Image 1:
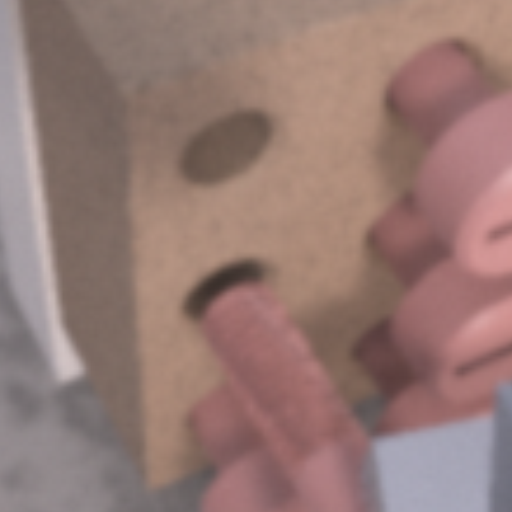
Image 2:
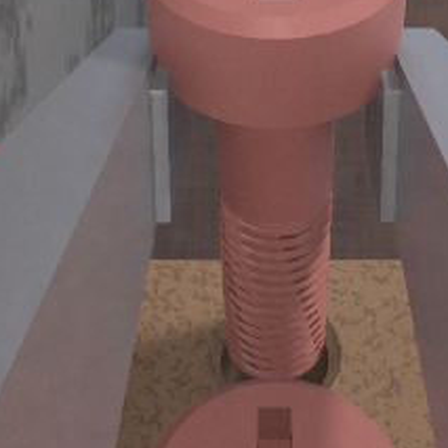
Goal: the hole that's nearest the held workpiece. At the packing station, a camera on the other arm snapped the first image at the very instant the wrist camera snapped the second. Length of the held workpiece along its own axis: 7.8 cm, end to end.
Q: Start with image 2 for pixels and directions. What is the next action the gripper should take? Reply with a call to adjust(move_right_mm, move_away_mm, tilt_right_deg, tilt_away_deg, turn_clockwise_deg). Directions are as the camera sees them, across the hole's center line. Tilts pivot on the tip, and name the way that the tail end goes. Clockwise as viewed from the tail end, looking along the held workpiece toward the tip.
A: adjust(-0.1, 0.0, 0, 0, 0)

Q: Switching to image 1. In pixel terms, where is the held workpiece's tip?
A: [236, 310]

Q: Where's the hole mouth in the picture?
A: [228, 298]

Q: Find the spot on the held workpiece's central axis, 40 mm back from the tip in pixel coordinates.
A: [341, 477]

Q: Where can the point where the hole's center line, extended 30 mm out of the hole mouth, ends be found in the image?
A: [304, 419]

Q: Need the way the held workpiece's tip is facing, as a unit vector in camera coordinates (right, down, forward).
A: [-0.46, -0.73, 0.51]

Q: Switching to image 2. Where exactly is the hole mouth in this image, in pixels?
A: [274, 351]

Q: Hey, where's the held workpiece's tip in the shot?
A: [275, 339]

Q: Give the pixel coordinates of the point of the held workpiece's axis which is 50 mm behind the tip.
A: [275, 115]

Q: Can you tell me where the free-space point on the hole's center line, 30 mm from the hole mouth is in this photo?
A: [274, 230]

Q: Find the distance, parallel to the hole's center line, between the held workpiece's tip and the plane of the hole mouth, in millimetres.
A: 3.3 mm

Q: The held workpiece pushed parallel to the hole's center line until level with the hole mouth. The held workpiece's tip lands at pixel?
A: [275, 351]

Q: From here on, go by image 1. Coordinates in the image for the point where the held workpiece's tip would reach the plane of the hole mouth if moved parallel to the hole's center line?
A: [228, 297]

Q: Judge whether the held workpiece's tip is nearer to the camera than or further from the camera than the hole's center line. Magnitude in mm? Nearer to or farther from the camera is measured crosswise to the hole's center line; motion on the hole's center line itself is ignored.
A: nearer, 0.1 mm
